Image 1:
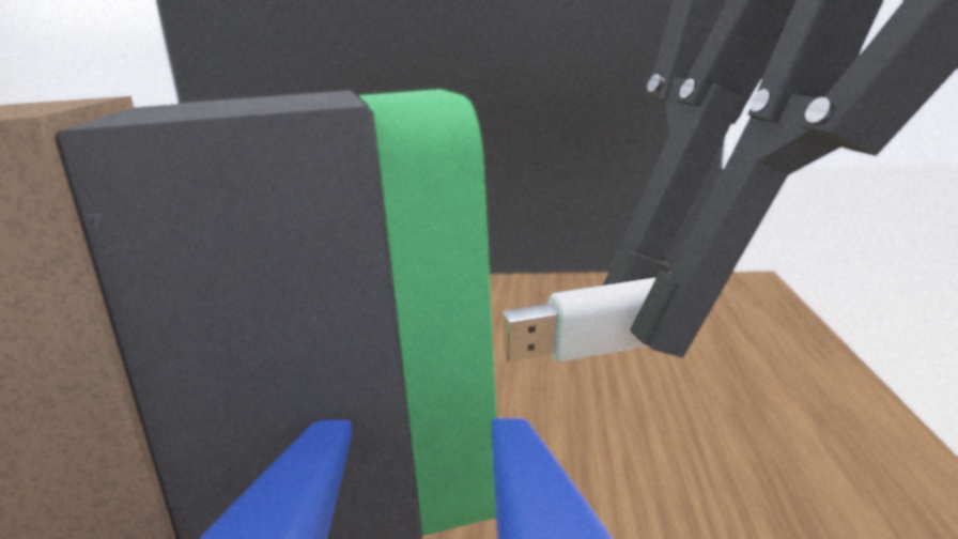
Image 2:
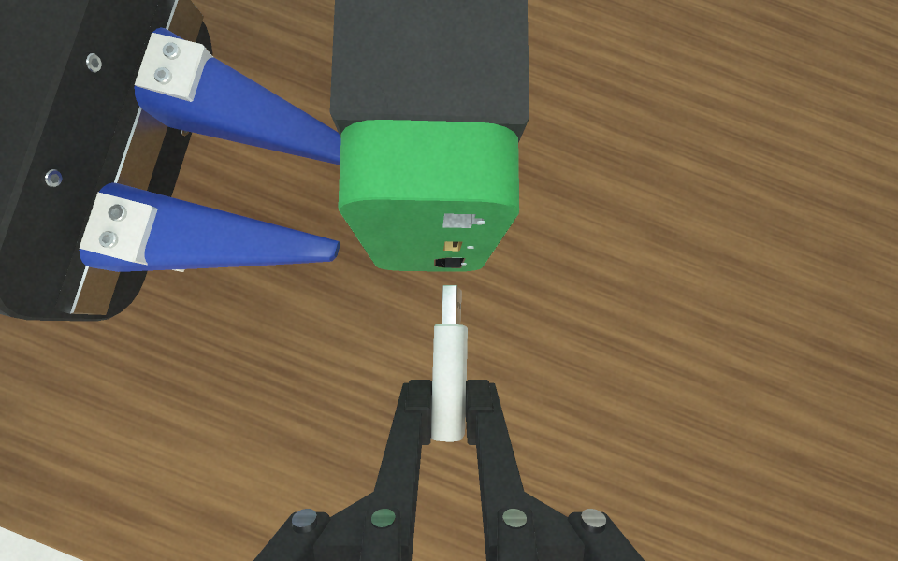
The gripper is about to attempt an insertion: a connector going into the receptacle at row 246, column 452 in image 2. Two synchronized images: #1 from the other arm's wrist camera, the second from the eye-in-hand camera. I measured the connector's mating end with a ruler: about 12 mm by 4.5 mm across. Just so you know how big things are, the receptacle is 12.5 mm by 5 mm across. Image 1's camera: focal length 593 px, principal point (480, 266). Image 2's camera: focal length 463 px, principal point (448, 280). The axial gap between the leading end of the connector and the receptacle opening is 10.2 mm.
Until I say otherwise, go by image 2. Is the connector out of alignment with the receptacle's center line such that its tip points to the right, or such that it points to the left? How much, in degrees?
1 deg right
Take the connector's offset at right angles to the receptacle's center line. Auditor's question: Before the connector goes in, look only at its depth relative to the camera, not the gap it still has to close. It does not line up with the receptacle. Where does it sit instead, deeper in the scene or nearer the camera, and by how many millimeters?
Deeper in the scene, 14 mm
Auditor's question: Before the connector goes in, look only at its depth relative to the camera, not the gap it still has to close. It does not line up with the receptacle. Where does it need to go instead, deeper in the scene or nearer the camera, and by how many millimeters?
Nearer the camera, 14 mm
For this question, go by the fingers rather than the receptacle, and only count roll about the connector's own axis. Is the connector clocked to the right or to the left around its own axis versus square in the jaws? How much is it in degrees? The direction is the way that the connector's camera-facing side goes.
8 deg left
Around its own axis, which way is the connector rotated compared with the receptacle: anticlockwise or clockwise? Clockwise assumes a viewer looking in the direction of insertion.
anticlockwise
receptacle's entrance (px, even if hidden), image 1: (460, 289)
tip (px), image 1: (505, 336)
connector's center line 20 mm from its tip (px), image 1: (584, 323)
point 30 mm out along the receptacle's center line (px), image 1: (584, 270)
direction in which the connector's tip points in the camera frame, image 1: [-0.97, 0.14, -0.21]
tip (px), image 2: (452, 287)
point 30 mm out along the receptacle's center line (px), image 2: (452, 351)
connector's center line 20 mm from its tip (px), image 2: (450, 351)
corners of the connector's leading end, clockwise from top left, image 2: (442, 284), (457, 285), (461, 289), (448, 289)
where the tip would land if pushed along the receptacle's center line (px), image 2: (452, 255)
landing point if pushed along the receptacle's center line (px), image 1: (463, 344)
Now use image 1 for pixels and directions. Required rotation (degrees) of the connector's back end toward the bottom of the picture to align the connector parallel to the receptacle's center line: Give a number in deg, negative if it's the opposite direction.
-1
